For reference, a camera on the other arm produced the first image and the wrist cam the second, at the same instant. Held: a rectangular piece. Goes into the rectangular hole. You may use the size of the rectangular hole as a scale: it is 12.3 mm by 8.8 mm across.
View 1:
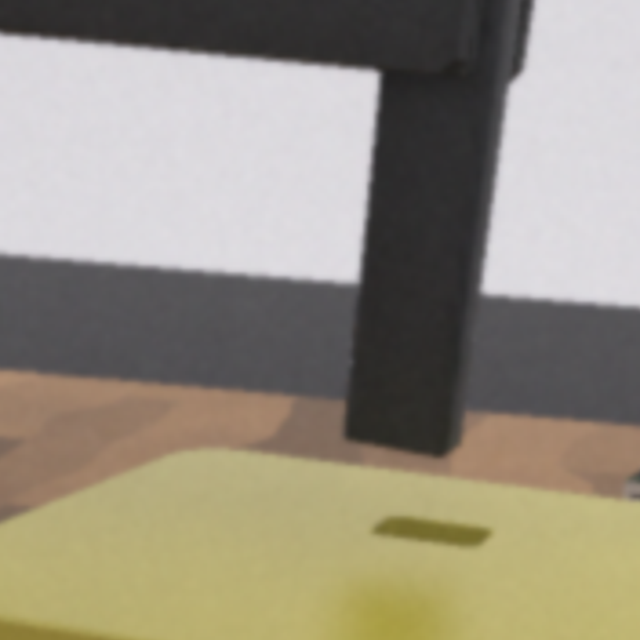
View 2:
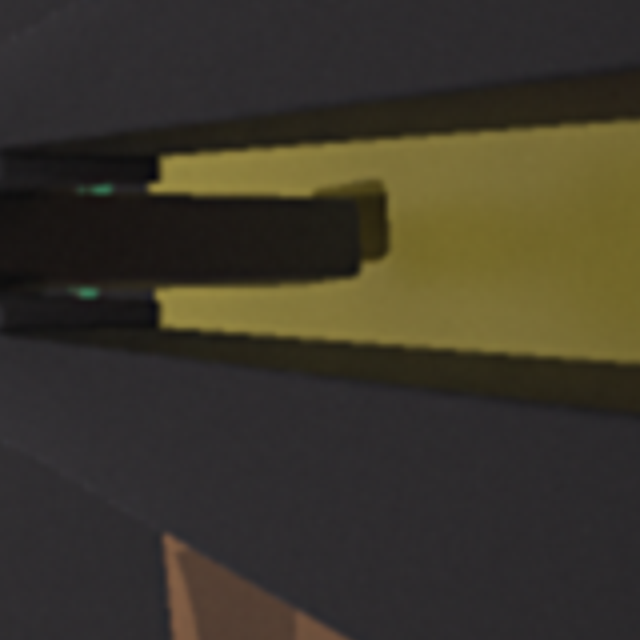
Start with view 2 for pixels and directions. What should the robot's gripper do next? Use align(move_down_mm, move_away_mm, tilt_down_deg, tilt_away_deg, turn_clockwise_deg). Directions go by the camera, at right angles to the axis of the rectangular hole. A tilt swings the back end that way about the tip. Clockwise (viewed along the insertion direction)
align(-2.0, 5.0, 0, -4, 1)
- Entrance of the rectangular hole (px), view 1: [431, 530]
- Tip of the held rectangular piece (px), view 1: [402, 442]
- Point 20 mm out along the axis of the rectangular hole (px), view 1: [443, 343]
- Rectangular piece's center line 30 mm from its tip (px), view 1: [436, 150]
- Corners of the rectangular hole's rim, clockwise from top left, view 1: [365, 532], [391, 514], [496, 529], [475, 548]
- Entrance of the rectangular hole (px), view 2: [347, 223]
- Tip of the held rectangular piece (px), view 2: [324, 242]
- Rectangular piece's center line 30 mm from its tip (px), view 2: [86, 242]
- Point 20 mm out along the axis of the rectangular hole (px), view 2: [213, 221]
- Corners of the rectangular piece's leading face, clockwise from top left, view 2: [286, 209], [359, 194], [365, 277], [291, 287]
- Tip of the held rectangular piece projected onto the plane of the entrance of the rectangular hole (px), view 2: [379, 243]
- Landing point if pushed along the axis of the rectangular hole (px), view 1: [397, 520]

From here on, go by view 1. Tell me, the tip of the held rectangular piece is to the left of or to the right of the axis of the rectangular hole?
Left
